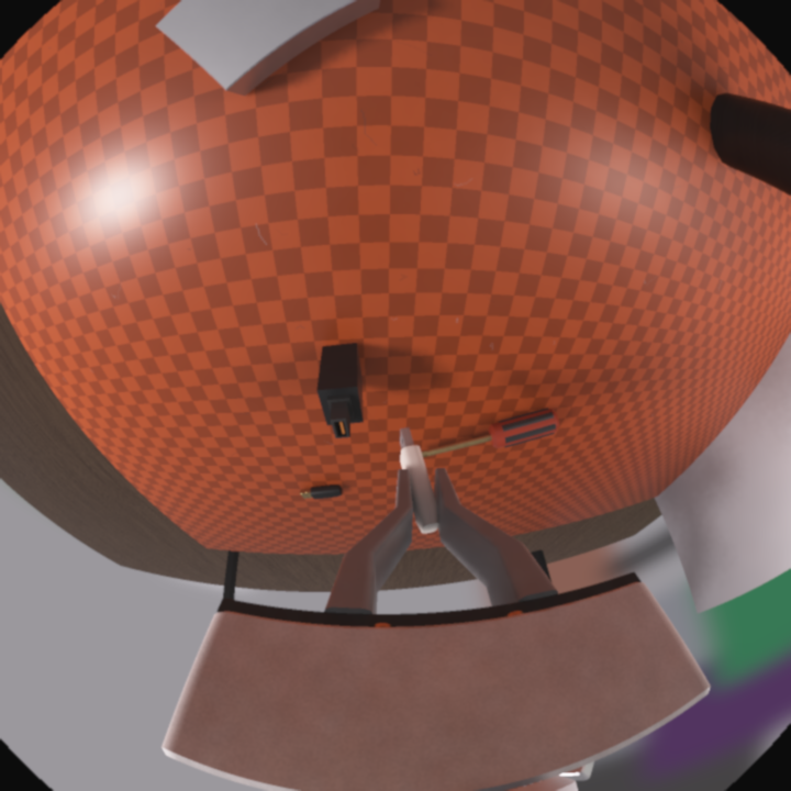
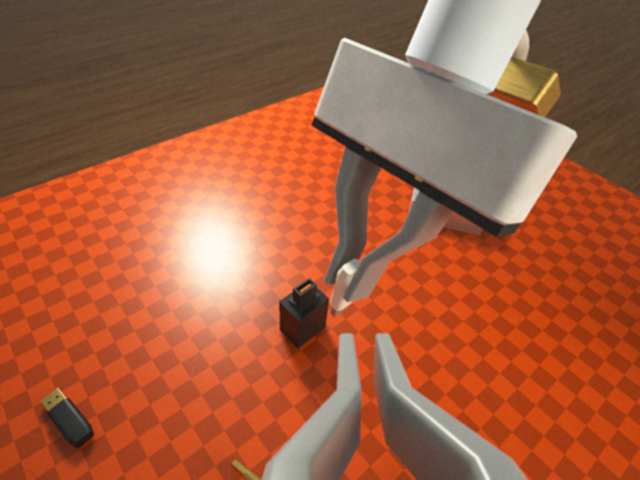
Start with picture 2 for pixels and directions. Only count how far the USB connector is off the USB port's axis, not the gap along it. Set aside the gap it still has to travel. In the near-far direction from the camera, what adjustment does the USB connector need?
Move it farther from the camera.
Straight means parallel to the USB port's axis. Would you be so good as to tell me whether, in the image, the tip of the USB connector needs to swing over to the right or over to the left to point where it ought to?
It needs to swing 4° over to the right.
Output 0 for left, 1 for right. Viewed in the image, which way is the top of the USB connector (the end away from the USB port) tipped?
1
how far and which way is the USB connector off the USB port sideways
25 mm right
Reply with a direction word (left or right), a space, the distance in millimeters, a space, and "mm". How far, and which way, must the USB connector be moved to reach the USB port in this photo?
left 25 mm
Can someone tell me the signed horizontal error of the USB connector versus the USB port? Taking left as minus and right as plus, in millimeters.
+25 mm
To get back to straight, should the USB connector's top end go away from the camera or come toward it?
Away
